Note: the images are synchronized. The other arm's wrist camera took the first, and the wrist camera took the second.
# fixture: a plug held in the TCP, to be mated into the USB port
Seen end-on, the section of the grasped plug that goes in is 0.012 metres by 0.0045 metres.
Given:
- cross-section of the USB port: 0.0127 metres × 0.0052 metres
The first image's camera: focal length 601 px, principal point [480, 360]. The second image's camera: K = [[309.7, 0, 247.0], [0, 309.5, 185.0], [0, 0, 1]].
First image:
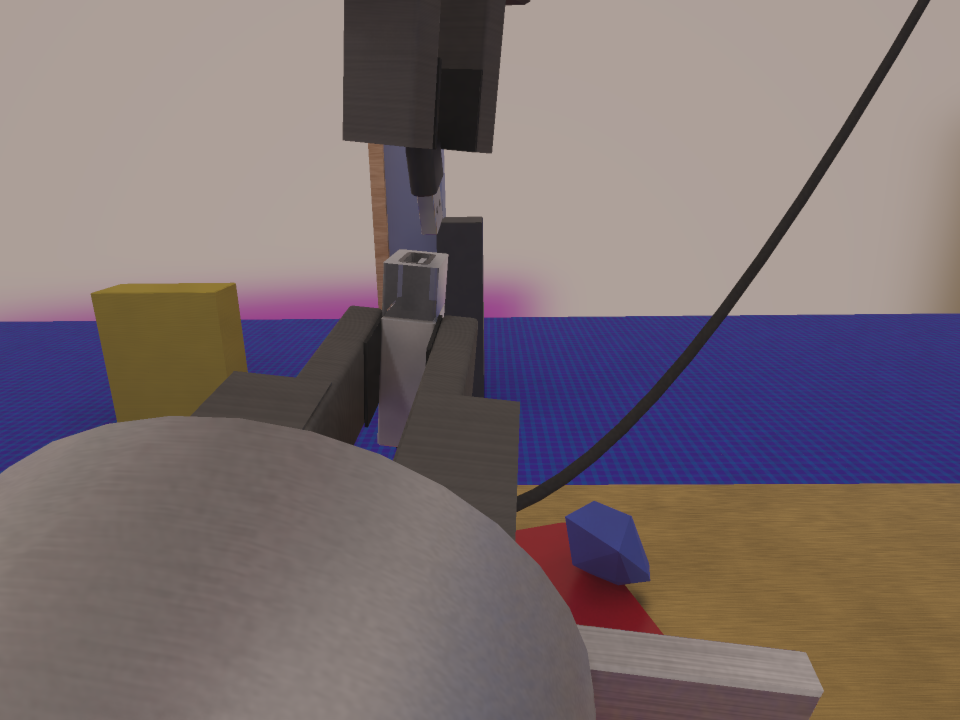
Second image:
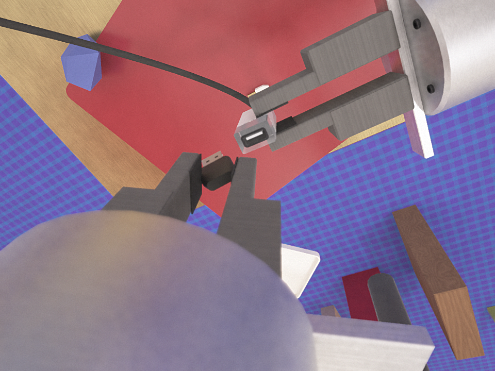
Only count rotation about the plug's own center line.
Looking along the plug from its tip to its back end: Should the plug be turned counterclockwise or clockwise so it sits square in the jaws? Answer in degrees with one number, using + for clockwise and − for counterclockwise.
-28
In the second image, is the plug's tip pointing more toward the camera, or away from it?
Away
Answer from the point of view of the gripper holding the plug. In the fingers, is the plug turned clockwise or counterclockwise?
Counterclockwise
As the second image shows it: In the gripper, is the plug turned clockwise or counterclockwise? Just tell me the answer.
Counterclockwise
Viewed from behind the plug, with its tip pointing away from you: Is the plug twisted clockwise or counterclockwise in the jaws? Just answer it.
Counterclockwise
